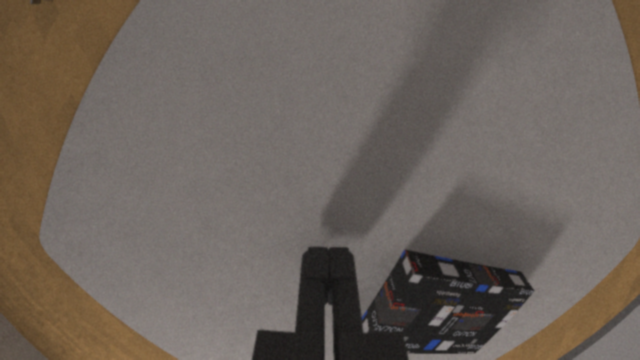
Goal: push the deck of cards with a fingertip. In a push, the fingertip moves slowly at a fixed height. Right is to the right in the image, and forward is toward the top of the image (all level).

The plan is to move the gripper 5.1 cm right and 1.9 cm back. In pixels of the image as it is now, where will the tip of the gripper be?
(424, 286)

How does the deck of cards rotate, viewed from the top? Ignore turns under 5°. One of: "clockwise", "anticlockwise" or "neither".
clockwise

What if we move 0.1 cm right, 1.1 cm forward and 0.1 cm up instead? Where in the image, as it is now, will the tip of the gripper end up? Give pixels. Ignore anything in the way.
(330, 243)
